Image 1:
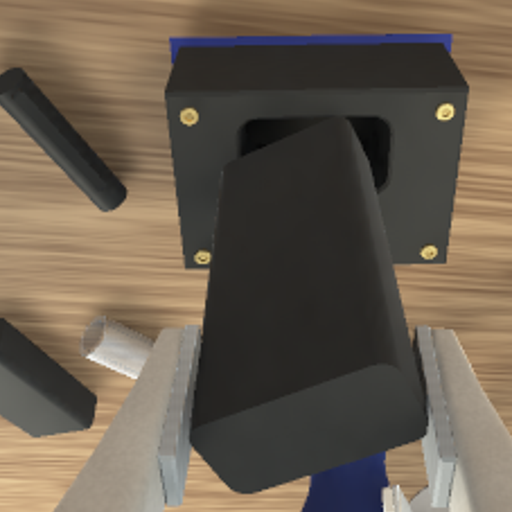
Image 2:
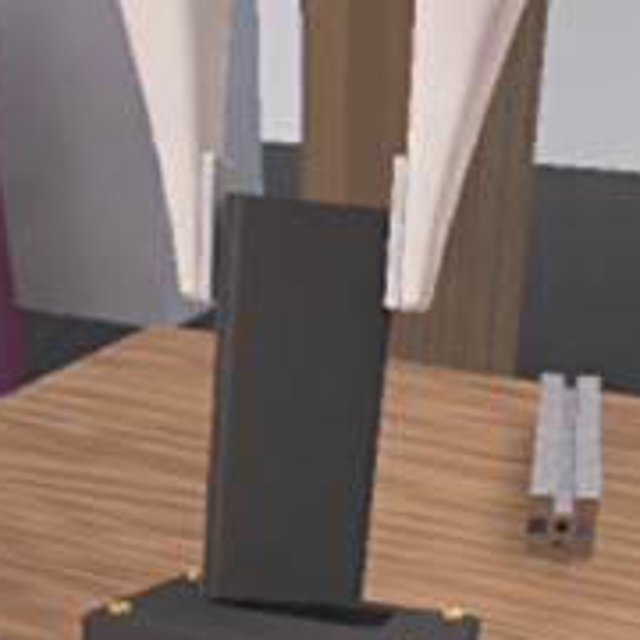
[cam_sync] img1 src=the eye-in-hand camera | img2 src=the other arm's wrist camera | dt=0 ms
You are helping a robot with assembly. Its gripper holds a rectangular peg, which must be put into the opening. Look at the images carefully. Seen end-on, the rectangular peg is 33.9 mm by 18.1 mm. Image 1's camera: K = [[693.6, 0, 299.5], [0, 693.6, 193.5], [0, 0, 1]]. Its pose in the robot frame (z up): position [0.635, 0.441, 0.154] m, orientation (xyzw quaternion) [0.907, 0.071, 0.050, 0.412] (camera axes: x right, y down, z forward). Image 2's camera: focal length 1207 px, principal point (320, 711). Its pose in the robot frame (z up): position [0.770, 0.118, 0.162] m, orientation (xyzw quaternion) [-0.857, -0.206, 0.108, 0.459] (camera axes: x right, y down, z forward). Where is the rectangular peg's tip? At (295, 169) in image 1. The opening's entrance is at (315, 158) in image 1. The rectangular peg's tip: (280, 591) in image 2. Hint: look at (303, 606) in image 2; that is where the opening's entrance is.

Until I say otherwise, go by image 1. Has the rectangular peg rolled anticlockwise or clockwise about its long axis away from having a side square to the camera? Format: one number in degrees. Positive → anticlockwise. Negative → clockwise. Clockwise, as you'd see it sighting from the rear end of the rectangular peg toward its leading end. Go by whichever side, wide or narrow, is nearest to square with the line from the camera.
23

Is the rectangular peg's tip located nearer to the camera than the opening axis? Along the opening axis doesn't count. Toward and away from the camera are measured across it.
No

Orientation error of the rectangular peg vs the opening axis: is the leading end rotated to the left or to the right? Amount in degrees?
0°

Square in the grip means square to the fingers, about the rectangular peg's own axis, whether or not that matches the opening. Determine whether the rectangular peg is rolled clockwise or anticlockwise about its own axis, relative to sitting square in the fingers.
Anticlockwise

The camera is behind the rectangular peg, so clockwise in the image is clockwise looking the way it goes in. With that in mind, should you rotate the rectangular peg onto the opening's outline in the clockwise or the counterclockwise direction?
Rotate it in the clockwise direction.

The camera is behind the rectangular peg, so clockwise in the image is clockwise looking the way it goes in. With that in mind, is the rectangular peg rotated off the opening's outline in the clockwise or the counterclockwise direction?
It's rotated off in the counterclockwise direction.
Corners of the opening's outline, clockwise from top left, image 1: (238, 120), (392, 117), (387, 192), (242, 195)
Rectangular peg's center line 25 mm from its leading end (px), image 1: (298, 229)
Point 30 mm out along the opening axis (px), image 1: (322, 227)
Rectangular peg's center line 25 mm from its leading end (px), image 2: (290, 474)
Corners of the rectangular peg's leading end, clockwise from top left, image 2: (199, 577), (350, 586), (365, 605), (204, 596)
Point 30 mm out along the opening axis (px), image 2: (316, 466)
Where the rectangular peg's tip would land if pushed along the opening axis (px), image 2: (279, 604)
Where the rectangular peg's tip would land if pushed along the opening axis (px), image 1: (295, 164)
